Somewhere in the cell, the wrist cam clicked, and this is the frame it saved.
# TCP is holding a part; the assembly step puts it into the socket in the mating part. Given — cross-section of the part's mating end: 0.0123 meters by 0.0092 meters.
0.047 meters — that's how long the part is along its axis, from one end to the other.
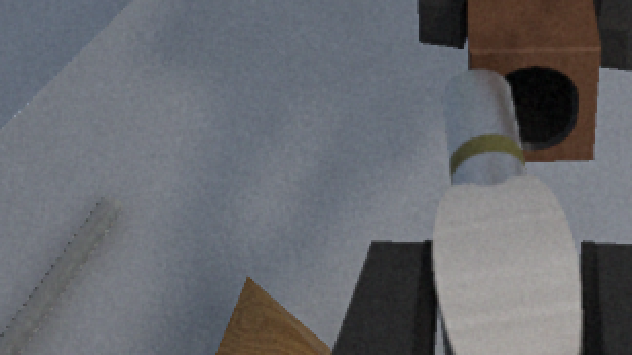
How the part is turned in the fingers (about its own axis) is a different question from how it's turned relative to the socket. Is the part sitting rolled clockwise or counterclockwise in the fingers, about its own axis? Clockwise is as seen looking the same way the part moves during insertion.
Counterclockwise
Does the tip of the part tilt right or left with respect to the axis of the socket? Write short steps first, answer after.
Tip at (476, 102)
30 mm back along its center line: (504, 282)
If it were straight, that would be at (482, 284)
The difference has a component of 22.8 px right
At about 8.91 px/mm, that's 22.8 / 8.91 = 2.6 mm
Its back end leans asin(2.6 / 30) = 5° that way, so its tip points left
Answer: Left
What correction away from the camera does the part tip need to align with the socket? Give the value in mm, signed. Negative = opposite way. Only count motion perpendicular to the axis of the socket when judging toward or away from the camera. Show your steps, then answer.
Tip at (476, 102), socket at (533, 109)
Gap along the axis ≈ 1.8 mm
Pushed straight in, it lands at (476, 93)
Its miss has a component of 19.7 px closer to the camera
Scale that way ≈ 5.51 px/mm
Offset = 19.7 / 5.51 = 3.6 mm
Answer: 3.6
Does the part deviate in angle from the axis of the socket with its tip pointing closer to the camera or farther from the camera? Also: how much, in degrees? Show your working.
If it were straight, the part would be seen about 42° from end-on
It's seen about 42° from end-on
Its back end leans 42 - 42 = 0°
Answer: 0 degrees
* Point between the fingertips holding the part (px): (509, 265)
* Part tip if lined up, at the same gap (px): (534, 118)
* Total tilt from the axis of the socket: 5 degrees
